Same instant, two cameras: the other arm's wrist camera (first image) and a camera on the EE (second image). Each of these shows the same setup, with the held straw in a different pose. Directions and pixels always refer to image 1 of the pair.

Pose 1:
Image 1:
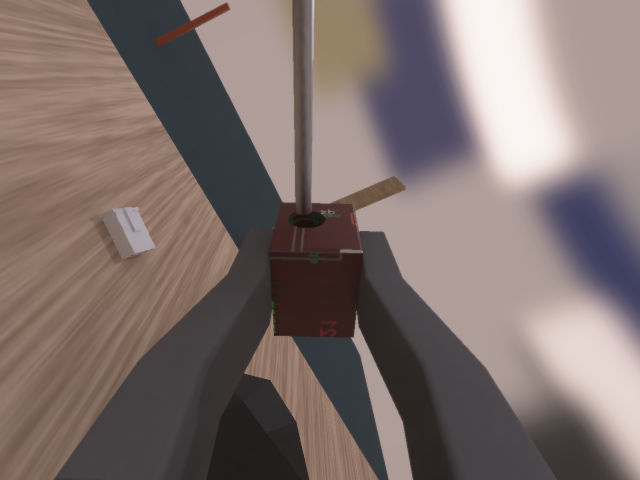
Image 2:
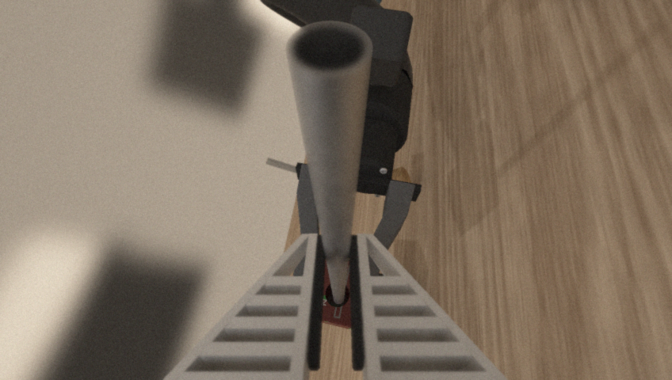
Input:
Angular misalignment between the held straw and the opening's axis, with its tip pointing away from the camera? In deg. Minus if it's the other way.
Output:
-0.4

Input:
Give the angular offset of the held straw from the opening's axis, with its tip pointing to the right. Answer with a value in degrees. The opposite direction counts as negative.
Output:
0.2

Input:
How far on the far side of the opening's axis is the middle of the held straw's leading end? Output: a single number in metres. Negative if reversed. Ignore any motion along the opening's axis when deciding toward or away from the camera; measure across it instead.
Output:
0.0022

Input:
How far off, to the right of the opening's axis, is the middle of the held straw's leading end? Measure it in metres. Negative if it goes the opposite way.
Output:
-0.0012

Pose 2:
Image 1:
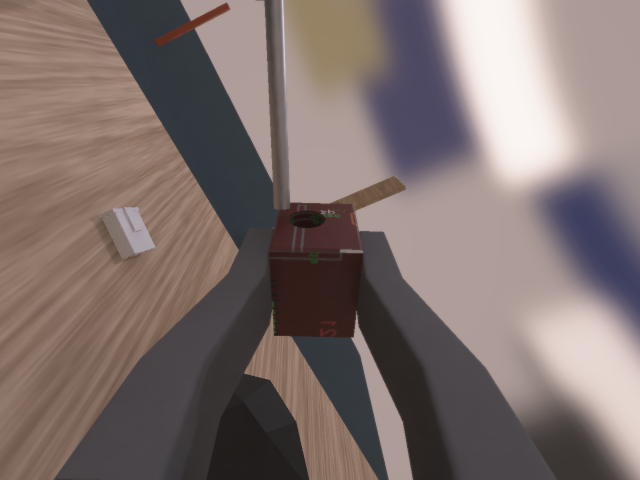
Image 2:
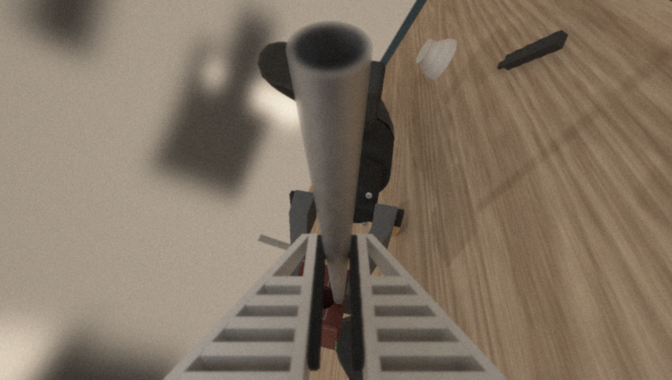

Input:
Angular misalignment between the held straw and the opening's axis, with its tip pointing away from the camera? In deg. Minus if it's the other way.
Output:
-17.4

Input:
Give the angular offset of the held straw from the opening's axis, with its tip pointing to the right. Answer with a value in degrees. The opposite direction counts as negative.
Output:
1.1

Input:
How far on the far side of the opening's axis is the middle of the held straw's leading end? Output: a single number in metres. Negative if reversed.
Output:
0.0012

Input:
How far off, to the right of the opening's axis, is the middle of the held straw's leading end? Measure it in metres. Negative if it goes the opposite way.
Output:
-0.0084

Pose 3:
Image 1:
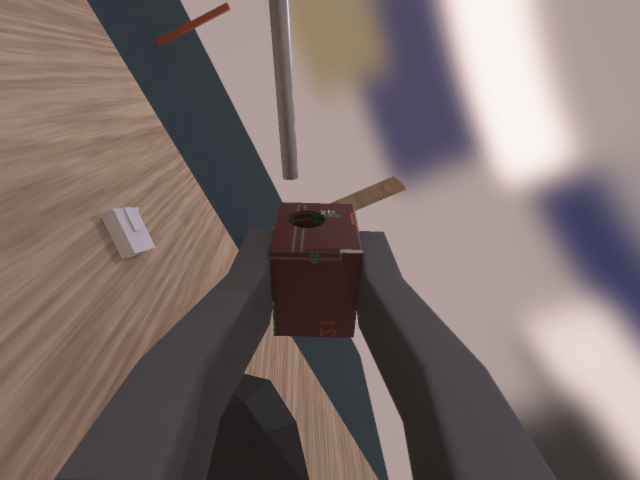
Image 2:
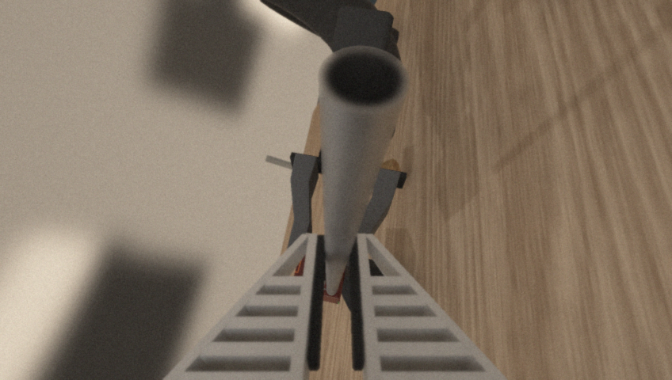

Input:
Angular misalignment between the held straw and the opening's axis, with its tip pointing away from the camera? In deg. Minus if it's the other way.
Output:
-2.3

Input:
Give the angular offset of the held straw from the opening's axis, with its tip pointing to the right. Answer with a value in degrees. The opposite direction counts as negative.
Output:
2.8

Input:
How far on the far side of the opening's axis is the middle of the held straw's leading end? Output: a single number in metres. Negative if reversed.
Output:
0.0122

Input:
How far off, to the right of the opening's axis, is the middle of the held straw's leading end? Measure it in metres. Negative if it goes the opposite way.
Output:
-0.0056

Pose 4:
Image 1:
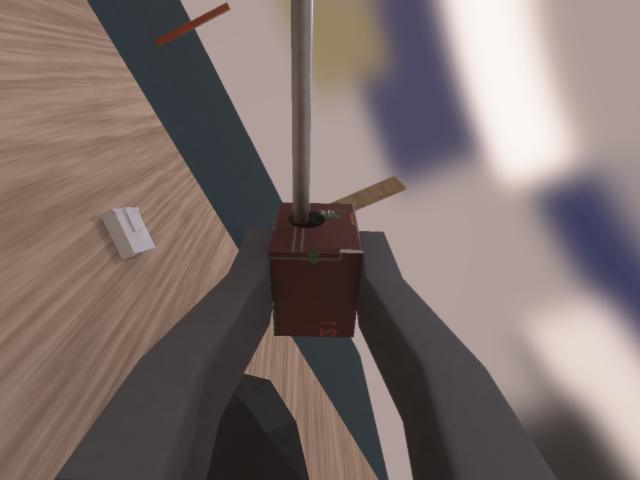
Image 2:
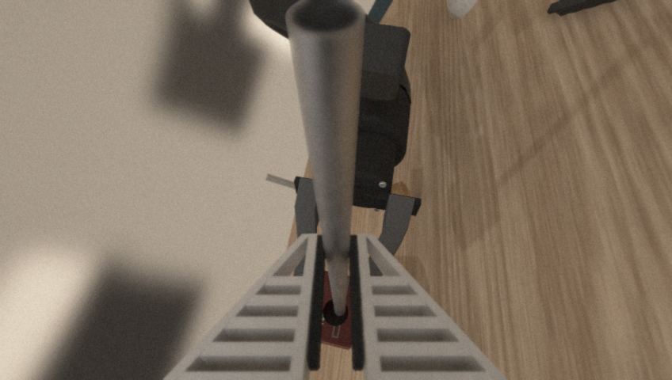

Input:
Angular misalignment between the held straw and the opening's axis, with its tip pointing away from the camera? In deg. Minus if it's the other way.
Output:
-0.3

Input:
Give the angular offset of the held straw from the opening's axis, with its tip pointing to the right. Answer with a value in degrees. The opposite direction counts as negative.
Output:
-0.3

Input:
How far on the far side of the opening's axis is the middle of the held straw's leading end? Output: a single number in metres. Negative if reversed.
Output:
-0.0012

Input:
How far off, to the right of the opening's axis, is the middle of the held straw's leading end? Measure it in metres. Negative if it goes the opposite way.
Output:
-0.0020
